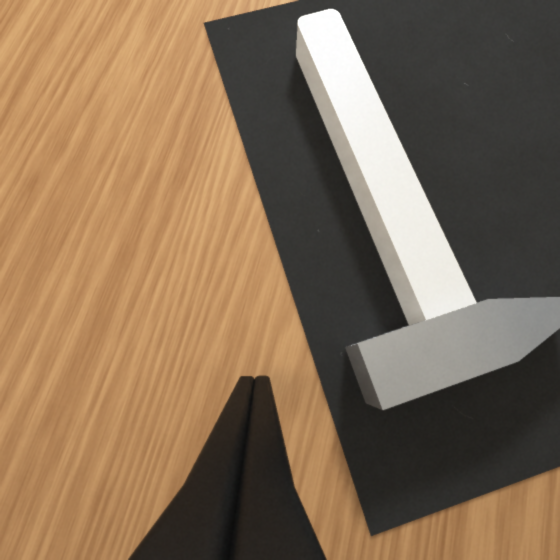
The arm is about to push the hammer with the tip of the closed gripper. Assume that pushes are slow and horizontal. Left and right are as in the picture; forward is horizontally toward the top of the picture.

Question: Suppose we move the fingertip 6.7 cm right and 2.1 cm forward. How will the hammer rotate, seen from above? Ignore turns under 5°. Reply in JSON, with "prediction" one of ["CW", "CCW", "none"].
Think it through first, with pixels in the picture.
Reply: The push goes from (254, 385) to (405, 336).
In the picture, it goes mostly right.
The center of mass is at (440, 323). Projected to the push's height, it's at (432, 325).
The push's line passes through the center of mass.
Pushing right, through the center of mass, slides it with almost no turn.
Answer: {"prediction": "none"}
